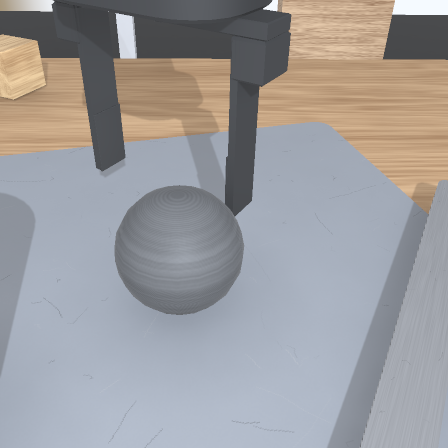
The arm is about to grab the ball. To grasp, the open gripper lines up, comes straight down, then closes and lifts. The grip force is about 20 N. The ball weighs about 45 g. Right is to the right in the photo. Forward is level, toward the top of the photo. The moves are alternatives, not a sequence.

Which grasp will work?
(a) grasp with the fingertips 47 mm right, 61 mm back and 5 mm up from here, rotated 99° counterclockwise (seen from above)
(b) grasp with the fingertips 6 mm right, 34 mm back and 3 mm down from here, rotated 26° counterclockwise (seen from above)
(b)
